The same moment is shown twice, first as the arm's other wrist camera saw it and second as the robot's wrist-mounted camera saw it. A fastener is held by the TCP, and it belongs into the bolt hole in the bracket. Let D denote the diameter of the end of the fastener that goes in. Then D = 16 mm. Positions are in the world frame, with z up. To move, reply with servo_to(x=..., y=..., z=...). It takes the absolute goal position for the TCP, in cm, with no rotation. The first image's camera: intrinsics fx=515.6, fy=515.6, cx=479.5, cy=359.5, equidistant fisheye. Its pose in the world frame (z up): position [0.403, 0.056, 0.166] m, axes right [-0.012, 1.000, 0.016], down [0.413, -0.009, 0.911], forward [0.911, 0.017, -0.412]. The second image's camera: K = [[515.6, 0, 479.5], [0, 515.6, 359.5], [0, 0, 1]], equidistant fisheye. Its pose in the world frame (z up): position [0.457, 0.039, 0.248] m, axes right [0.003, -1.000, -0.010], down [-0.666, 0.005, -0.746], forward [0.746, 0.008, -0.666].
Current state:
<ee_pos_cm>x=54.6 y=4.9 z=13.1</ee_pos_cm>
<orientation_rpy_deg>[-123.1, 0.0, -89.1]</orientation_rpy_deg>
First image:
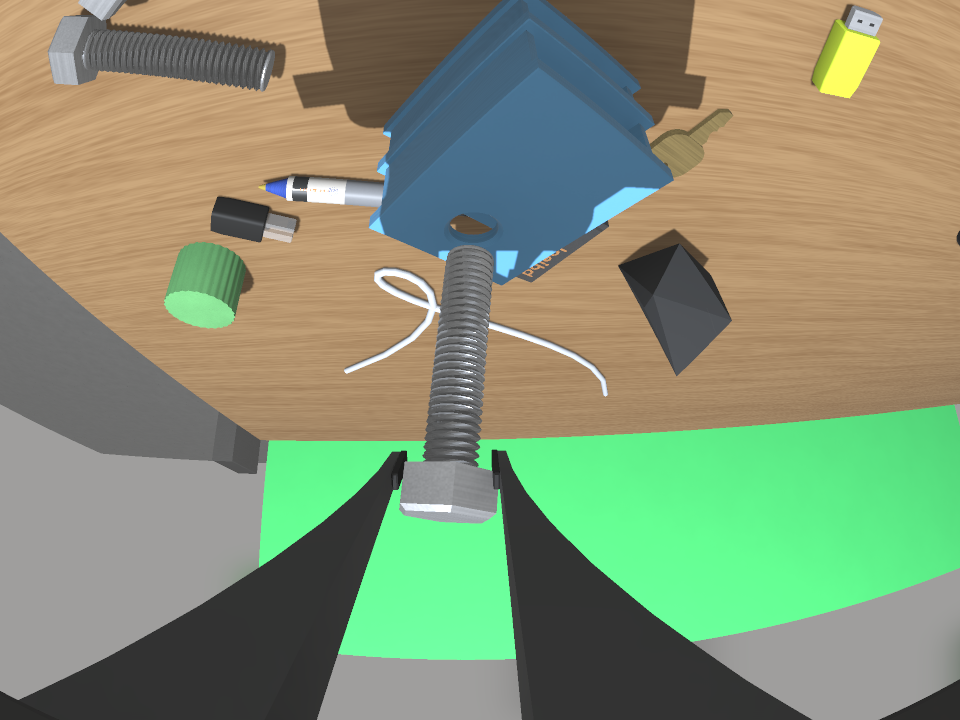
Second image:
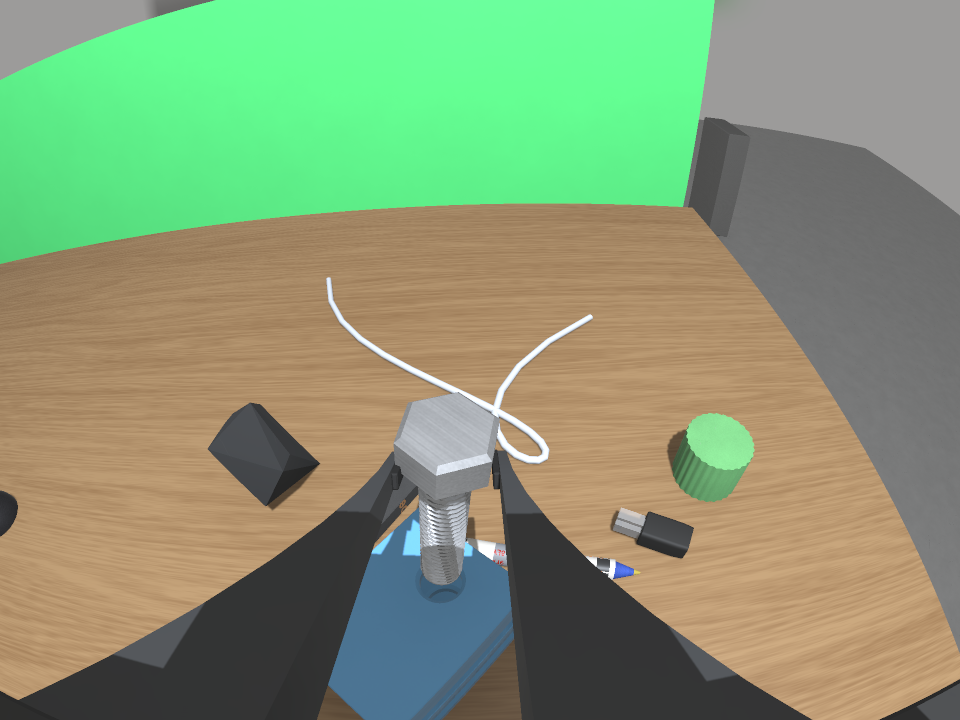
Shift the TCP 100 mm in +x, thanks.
servo_to(x=64.6, y=4.9, z=13.1)
